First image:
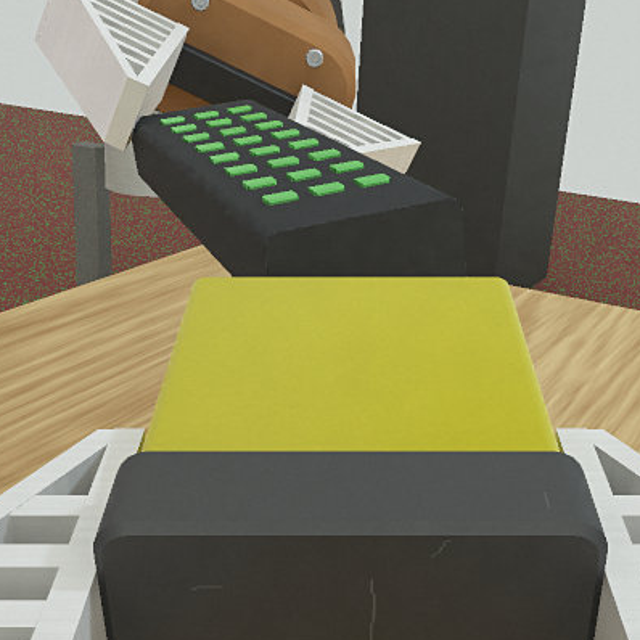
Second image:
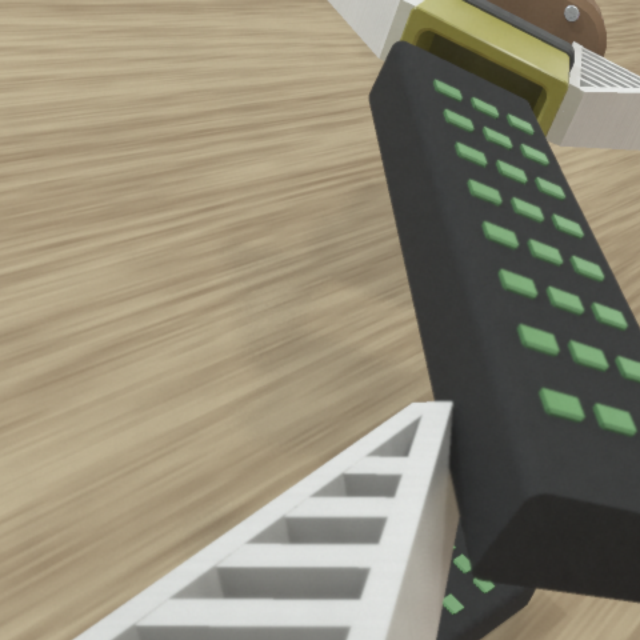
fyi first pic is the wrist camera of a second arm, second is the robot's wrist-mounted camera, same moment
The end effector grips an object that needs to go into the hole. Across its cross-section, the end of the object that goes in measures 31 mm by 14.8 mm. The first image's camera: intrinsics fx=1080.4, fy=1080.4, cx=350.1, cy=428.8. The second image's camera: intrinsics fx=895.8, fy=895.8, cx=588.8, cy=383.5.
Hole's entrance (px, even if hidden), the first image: [350, 358]
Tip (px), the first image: [369, 263]
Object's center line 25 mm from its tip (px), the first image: [316, 225]
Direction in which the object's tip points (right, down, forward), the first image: [0.34, 0.39, -0.86]
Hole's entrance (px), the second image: [474, 91]
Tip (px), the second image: [451, 103]
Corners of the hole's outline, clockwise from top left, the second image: [422, 26], [550, 91], [523, 151], [398, 91]
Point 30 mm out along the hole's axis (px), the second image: [459, 118]
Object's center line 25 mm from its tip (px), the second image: [473, 163]
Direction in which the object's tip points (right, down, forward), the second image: [-0.27, -0.66, 0.70]
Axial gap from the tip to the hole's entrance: 27.3 mm
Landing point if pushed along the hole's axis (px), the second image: [465, 79]
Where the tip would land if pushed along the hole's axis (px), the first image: [372, 347]

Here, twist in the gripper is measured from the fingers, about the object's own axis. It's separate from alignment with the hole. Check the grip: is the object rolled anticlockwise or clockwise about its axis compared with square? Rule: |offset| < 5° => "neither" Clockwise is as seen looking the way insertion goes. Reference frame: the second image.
Clockwise

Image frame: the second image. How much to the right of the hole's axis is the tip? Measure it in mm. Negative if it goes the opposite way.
-1.8

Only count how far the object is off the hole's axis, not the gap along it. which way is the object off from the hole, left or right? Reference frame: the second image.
left

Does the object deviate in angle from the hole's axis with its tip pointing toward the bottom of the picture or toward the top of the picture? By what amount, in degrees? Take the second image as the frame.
15° up

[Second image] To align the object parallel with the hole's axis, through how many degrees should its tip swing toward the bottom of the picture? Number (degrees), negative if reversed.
15

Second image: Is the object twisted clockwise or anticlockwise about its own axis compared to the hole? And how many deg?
5° clockwise

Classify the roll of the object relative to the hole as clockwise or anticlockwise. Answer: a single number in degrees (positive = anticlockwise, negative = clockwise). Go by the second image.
-5

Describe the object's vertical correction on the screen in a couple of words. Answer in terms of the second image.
Move it down

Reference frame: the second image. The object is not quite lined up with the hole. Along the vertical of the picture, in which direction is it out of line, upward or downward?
Upward

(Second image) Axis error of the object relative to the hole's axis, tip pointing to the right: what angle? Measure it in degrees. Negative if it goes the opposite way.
-15
